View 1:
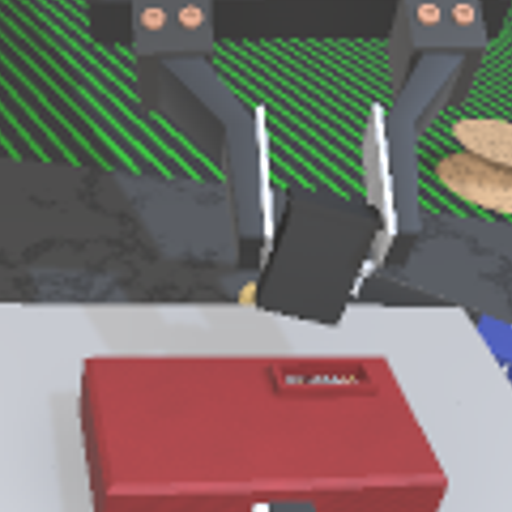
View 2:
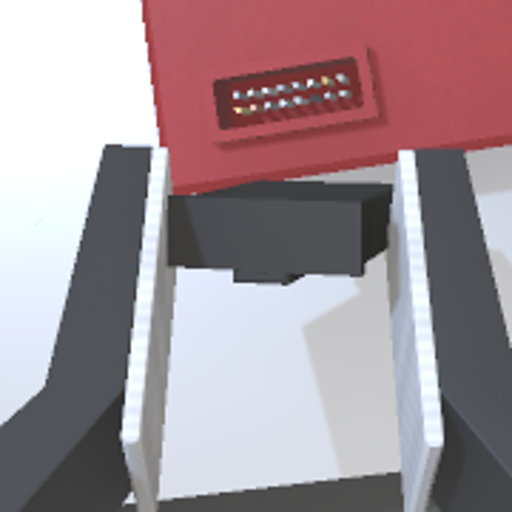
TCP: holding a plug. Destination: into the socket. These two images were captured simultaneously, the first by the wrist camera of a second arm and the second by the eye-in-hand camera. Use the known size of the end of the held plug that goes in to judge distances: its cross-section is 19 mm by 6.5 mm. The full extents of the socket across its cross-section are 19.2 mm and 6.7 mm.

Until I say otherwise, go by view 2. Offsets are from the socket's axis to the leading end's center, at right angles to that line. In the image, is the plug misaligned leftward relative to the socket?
No

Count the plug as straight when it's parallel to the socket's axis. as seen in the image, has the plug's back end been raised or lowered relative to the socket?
it's been lowered.

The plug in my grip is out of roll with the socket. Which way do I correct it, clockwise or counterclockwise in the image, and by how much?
Counterclockwise, by 9°.

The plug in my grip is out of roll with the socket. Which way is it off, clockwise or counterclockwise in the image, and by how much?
Clockwise, by 9°.

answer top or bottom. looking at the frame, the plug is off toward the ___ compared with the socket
bottom

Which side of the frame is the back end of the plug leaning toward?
Left
